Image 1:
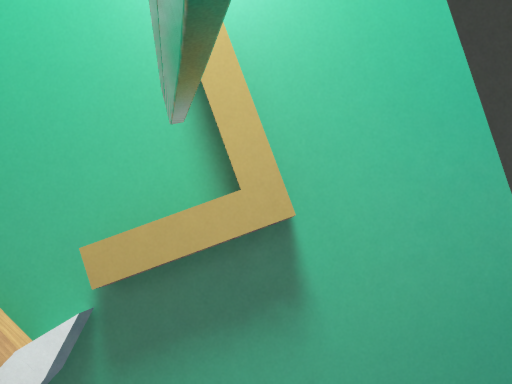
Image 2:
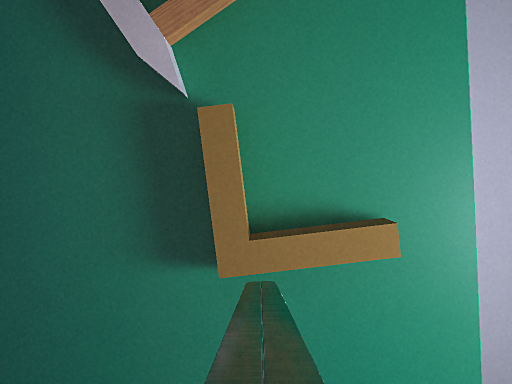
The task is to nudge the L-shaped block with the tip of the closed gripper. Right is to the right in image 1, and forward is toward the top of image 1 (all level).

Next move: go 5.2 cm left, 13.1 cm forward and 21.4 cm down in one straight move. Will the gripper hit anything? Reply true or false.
true
